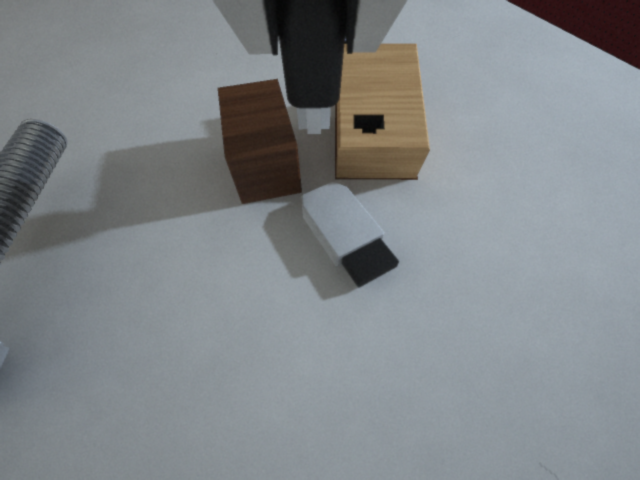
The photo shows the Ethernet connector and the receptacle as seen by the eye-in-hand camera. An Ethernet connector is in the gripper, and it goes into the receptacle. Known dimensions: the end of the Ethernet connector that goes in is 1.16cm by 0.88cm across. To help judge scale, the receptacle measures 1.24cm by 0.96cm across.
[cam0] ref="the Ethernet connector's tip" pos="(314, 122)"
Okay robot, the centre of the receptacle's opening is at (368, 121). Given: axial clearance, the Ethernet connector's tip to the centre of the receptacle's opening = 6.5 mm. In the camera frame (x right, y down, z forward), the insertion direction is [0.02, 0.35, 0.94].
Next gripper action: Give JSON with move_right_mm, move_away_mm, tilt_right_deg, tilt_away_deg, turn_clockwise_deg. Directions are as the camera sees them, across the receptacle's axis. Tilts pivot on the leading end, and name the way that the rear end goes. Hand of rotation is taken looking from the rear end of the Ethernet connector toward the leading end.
{"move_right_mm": 21.4, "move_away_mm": 7.1, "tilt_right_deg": -2, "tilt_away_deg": 3, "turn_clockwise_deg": 3}

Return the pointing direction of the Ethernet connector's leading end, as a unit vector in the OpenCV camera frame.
[0.00, 0.31, 0.95]

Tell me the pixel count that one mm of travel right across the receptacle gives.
2.5

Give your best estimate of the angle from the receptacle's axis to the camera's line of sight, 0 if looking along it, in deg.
42 deg
